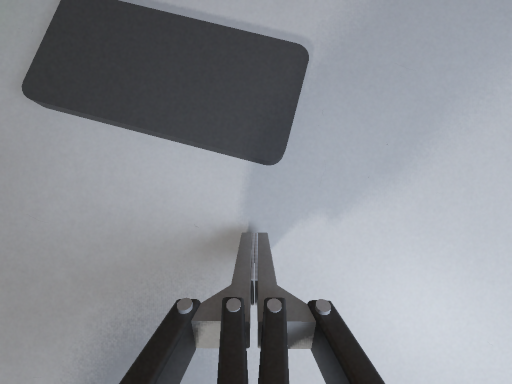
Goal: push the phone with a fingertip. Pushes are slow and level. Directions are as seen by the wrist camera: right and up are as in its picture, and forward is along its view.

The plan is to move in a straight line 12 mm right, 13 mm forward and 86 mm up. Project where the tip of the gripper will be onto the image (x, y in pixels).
[277, 82]

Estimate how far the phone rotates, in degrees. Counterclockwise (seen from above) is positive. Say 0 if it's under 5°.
28

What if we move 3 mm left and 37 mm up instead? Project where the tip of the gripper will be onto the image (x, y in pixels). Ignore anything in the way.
[247, 169]
